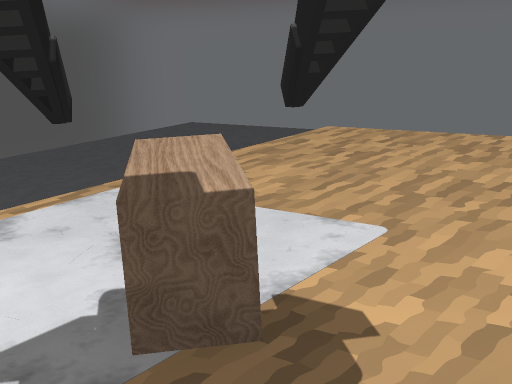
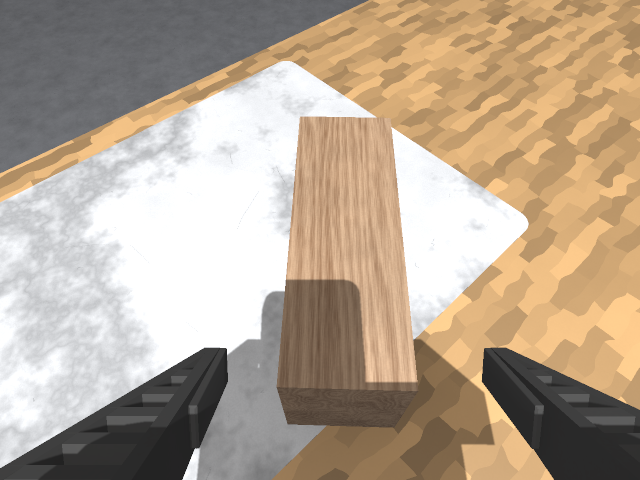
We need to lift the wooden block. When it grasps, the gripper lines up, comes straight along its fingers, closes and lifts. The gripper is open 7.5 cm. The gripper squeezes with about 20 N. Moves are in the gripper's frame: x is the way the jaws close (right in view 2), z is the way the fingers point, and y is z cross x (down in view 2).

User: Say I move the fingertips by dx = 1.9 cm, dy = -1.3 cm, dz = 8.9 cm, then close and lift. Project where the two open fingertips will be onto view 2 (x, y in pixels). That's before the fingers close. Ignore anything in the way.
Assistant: (303, 256) and (455, 256)

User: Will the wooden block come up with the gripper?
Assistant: No.

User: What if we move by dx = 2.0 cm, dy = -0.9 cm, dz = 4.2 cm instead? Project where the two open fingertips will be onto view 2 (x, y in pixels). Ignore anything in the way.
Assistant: (301, 293) and (494, 293)

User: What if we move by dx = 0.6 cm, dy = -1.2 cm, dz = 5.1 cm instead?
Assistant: (268, 279) and (451, 279)

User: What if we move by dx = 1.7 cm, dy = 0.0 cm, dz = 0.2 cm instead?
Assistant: (285, 361) and (536, 361)

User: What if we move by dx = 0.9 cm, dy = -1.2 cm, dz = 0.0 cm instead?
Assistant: (256, 325) and (515, 325)

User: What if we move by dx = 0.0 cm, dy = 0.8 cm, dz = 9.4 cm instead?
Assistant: (267, 295) and (413, 295)

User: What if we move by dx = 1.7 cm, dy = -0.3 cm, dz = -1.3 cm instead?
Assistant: (280, 376) and (564, 376)
